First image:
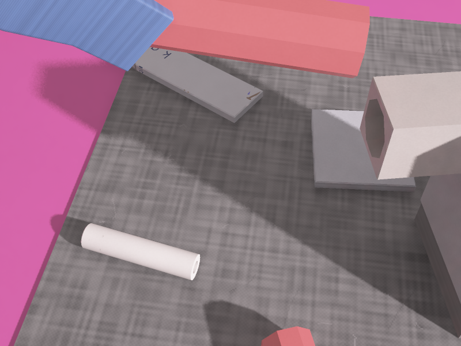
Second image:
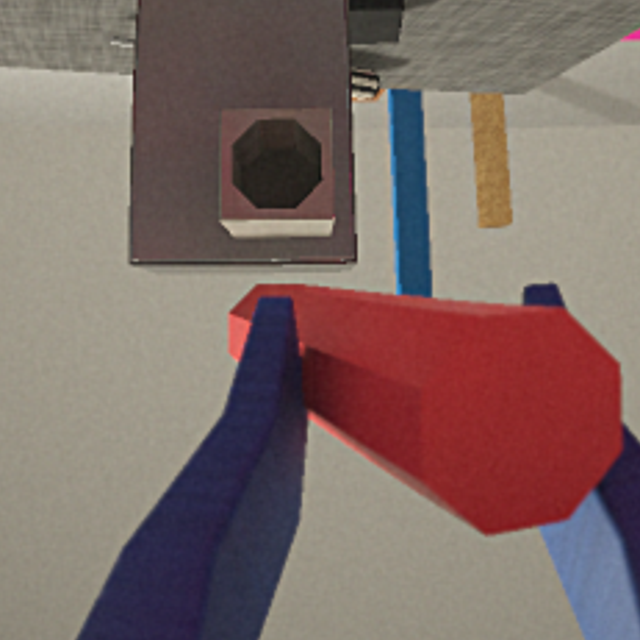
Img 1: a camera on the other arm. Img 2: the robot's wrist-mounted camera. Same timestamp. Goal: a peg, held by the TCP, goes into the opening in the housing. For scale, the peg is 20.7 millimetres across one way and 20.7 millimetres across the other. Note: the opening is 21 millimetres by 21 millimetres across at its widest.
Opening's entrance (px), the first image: (374, 128)
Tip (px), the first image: (360, 43)
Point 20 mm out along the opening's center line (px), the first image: (319, 132)
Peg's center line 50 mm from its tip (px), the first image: (200, 19)
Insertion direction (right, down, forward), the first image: [1.00, -0.07, 0.06]
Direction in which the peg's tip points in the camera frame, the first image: [0.99, 0.16, -0.03]
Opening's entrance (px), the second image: (276, 163)
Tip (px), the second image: (277, 332)
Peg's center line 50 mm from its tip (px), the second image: (345, 358)
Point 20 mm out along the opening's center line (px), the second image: (272, 146)
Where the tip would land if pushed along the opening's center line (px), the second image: (279, 331)
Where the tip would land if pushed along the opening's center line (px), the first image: (398, 41)

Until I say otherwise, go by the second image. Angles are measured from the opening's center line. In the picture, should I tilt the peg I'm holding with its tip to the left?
No

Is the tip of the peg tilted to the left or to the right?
The tip is tilted to the left.

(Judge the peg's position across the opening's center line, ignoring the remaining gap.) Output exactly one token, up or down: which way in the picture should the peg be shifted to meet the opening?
up

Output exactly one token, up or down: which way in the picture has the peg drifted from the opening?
down

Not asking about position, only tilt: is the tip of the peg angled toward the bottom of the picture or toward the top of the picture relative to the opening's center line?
Up

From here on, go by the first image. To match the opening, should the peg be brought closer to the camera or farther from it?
Farther

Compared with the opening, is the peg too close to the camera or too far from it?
Too close
